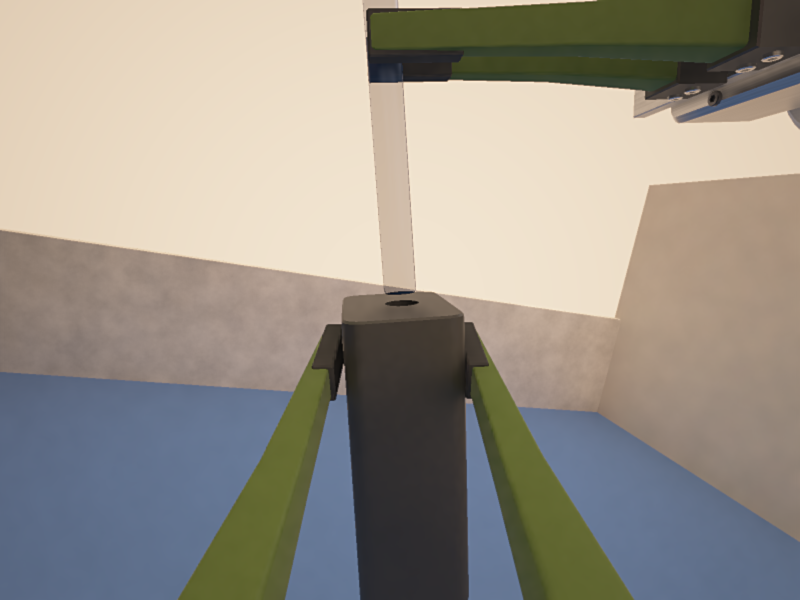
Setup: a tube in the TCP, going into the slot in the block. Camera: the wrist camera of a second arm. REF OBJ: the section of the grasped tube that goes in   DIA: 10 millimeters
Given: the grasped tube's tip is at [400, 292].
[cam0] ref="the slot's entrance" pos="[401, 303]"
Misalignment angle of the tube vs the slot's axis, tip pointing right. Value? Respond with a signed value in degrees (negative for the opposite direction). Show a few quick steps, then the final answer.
Tip at [400, 292]
50 mm back along its center line: [388, 123]
If it were straight, that would be at [392, 122]
The difference has a component of 4.3 px left
At about 3.43 px/mm, that's 4.3 / 3.43 = 1.3 mm
Its rear end leans asin(1.3 / 50) = 1° that way, so its tip points right
=> 1
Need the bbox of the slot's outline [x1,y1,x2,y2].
[384, 300, 419, 306]
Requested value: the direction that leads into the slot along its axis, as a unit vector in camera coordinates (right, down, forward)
[0.04, 0.98, 0.17]
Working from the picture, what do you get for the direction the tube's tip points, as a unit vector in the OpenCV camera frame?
[0.07, 0.99, 0.14]
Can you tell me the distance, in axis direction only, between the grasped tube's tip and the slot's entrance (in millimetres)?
3.3 mm
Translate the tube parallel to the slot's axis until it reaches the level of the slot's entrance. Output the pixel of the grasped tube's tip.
[400, 303]
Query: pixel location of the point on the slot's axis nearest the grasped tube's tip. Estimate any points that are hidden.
[401, 292]
